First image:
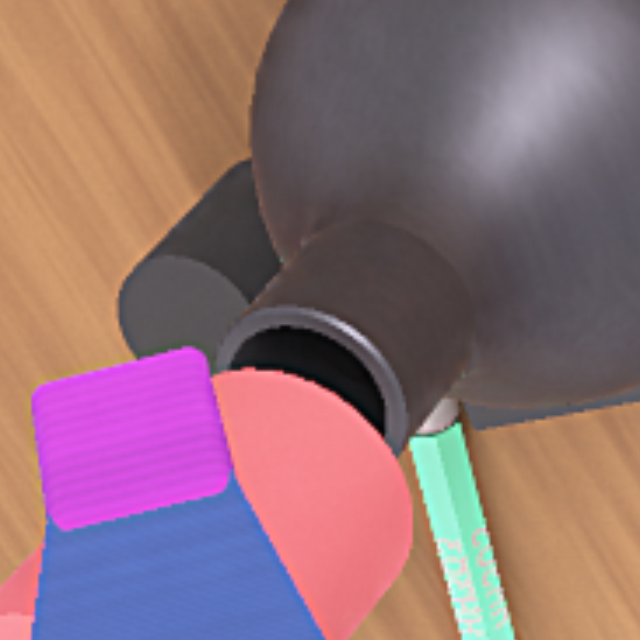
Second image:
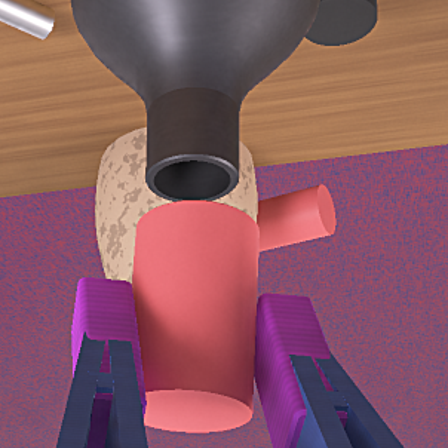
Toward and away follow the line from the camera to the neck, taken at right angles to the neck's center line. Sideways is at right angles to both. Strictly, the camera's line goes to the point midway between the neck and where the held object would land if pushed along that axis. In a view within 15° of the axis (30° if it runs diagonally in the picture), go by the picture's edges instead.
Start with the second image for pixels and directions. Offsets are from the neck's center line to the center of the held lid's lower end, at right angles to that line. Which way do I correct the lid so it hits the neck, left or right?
left
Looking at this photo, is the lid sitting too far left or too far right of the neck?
It's sitting too far right.
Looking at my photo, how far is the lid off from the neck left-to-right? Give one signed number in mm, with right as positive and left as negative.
+1 mm
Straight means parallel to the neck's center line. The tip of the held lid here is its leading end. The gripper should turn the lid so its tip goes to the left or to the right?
So the tip goes to the left.
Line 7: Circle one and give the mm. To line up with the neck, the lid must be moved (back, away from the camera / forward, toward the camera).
Back, away from the camera, 3 mm
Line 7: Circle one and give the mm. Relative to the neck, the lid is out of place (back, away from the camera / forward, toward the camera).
Forward, toward the camera, 3 mm
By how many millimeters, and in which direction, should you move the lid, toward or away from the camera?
3 mm away from the camera
